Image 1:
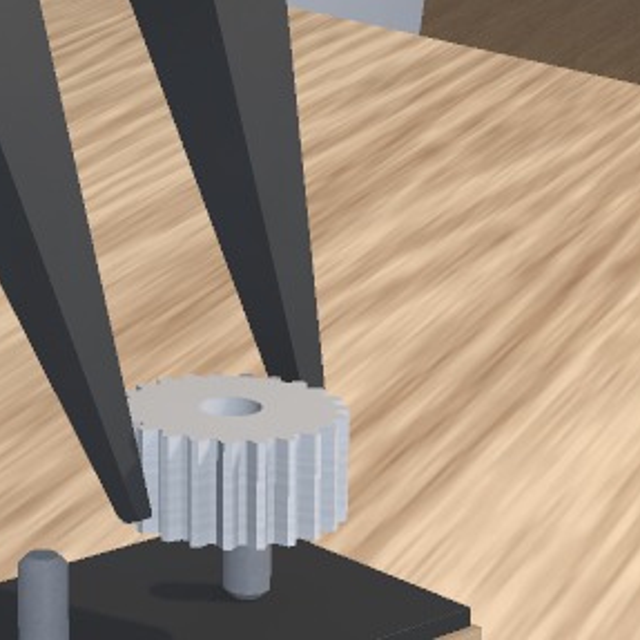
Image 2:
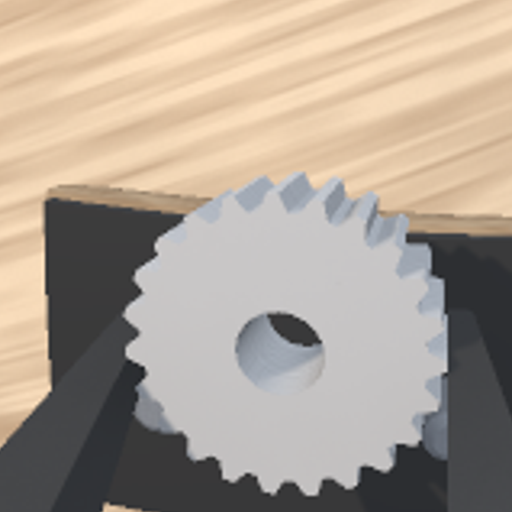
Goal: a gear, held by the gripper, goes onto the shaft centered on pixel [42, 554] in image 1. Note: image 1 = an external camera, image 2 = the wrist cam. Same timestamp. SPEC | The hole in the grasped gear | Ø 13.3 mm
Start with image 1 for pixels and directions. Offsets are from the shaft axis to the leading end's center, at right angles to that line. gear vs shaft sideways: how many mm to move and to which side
39 mm, left

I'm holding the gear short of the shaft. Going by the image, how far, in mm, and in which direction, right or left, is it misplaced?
39 mm, right

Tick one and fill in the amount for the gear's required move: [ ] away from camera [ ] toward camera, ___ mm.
Away from camera, 6 mm

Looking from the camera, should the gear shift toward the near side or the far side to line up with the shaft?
Far side
